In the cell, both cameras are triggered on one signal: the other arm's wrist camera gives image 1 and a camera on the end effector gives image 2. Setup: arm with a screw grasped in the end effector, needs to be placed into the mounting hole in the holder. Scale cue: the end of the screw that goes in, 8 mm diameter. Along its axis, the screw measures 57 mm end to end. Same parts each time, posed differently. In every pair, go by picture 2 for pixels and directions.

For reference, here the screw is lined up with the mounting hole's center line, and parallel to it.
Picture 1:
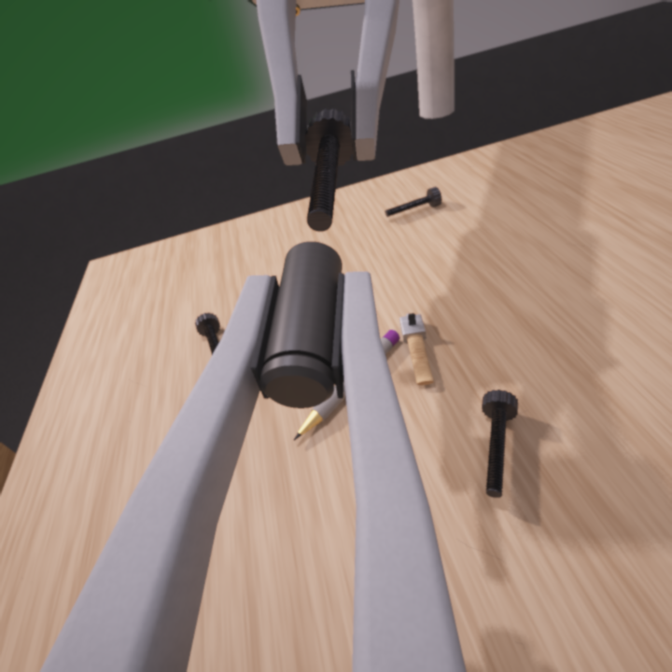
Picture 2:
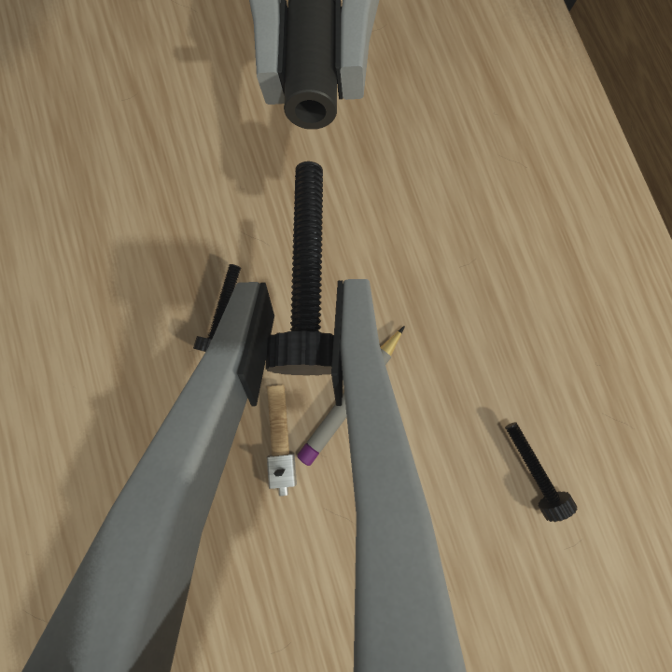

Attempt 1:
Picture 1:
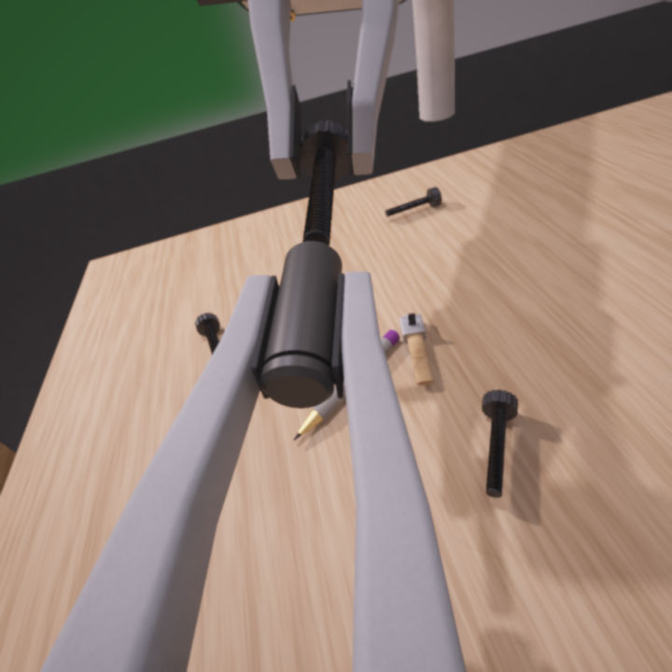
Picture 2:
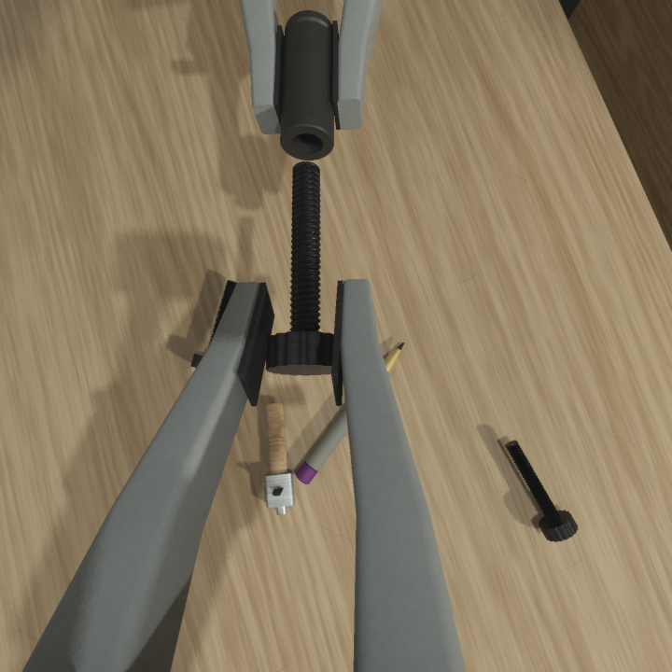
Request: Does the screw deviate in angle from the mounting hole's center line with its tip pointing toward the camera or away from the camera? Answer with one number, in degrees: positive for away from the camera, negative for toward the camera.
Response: 0
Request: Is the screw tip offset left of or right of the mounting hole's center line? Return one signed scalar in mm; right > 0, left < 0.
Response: -0.1
